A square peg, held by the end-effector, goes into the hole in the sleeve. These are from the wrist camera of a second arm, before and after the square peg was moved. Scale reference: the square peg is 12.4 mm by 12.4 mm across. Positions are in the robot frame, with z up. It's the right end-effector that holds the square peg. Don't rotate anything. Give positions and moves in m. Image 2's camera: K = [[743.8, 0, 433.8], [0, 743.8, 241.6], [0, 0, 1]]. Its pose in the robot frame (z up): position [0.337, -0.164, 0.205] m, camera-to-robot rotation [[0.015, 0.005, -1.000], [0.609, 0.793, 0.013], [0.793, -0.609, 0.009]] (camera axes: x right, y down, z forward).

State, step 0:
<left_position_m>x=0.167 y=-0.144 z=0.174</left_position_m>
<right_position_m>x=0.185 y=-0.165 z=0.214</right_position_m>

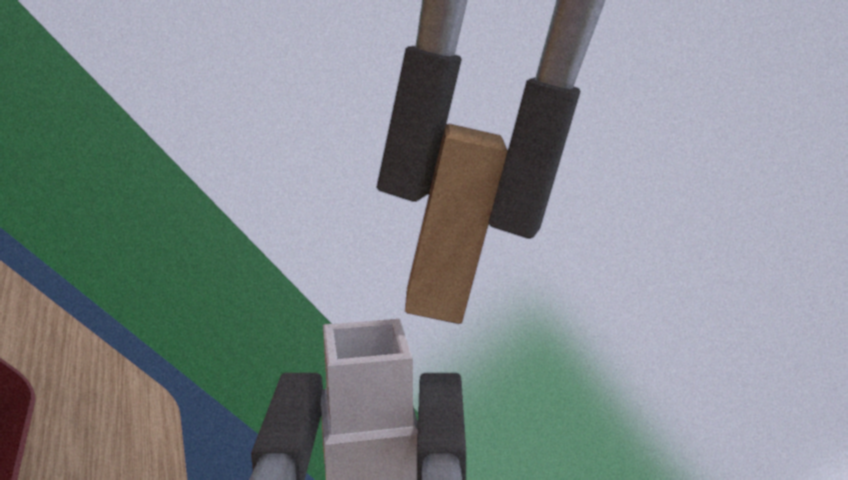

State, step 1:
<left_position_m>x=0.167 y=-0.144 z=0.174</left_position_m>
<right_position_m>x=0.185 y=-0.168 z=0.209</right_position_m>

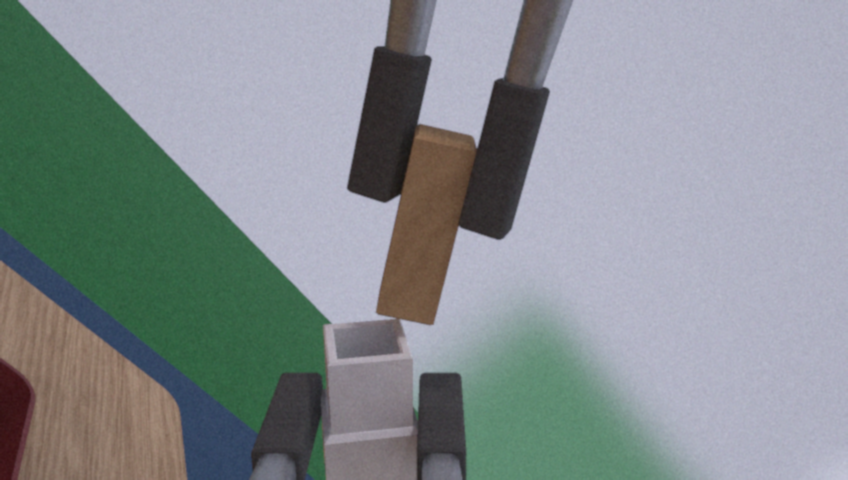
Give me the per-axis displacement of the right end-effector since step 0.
x=0.000 y=-0.003 z=-0.005
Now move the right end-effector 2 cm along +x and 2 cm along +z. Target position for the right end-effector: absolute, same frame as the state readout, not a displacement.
x=0.205 y=-0.168 z=0.229
